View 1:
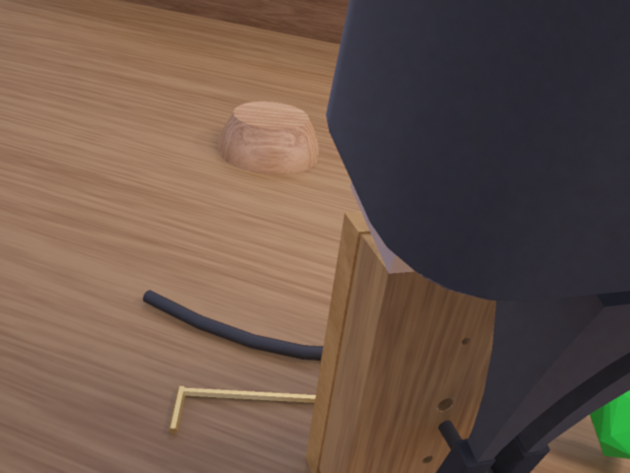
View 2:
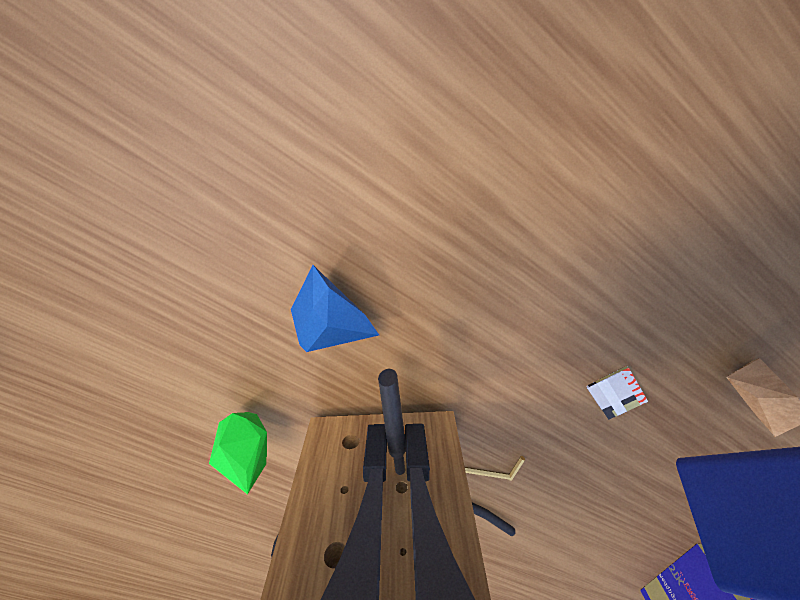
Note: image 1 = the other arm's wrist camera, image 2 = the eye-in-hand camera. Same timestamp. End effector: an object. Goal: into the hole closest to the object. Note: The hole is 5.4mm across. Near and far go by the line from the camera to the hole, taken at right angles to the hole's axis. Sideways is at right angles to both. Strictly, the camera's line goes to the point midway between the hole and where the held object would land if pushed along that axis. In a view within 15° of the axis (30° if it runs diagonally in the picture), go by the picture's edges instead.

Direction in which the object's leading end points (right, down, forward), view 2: [0.10, 0.92, 0.37]
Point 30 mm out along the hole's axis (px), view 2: (398, 442)
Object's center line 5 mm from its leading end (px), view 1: (452, 438)
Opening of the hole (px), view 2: (401, 487)
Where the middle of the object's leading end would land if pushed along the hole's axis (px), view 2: (400, 473)
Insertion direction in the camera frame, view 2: [0.05, 0.88, 0.48]
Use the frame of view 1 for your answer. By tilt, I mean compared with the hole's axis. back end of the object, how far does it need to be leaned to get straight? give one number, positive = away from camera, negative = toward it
-7.1°
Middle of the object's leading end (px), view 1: (444, 424)
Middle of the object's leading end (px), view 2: (400, 470)
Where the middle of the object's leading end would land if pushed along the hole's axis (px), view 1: (441, 419)
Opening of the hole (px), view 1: (445, 404)
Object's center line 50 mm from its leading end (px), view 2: (388, 382)
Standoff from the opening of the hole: 1.9 mm
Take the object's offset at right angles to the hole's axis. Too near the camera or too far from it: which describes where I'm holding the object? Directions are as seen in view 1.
Too far from it.
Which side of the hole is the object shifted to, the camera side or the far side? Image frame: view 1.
The far side, 6.0 mm.
